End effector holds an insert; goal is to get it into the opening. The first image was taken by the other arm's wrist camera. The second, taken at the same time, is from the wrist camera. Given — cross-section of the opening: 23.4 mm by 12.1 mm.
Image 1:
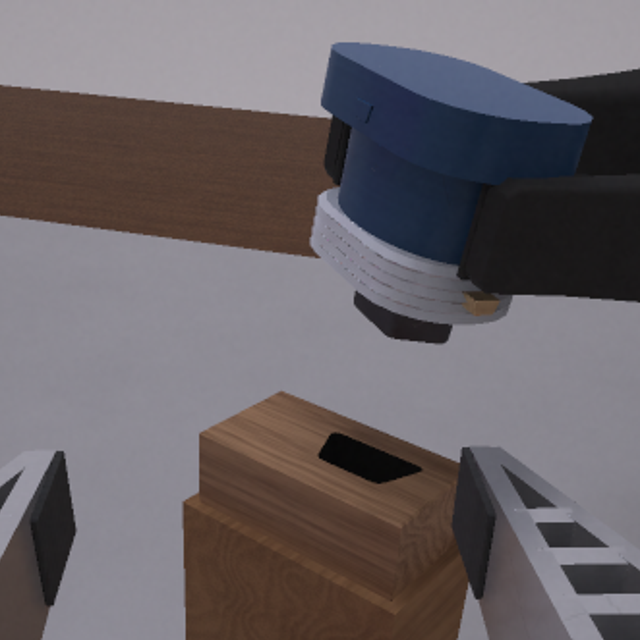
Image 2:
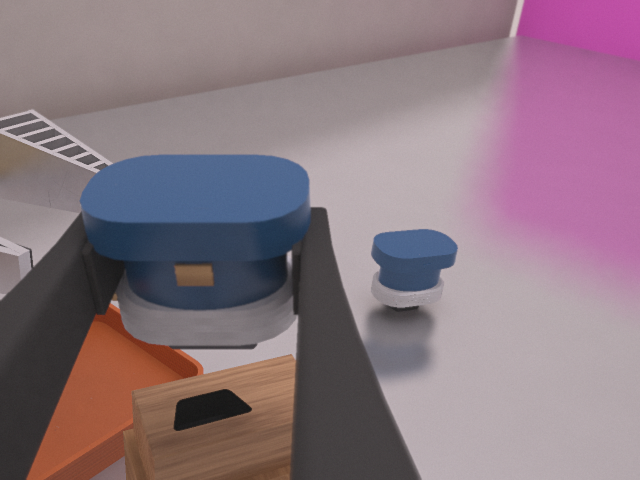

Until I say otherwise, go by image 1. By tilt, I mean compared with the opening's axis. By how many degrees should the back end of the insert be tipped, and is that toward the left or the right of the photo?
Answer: 7°, toward the left.
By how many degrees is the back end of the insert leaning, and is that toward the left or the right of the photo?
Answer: 7°, toward the right.
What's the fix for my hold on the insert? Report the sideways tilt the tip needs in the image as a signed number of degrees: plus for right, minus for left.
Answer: 7°
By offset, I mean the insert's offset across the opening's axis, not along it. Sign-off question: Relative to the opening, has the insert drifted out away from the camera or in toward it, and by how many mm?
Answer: Out away from the camera, 4.5 mm
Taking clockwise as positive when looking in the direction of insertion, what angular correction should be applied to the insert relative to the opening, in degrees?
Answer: -26°
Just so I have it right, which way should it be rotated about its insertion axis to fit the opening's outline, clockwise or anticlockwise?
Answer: Anticlockwise
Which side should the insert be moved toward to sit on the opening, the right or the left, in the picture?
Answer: left
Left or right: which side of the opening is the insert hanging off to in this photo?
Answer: right
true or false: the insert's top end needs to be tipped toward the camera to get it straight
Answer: false
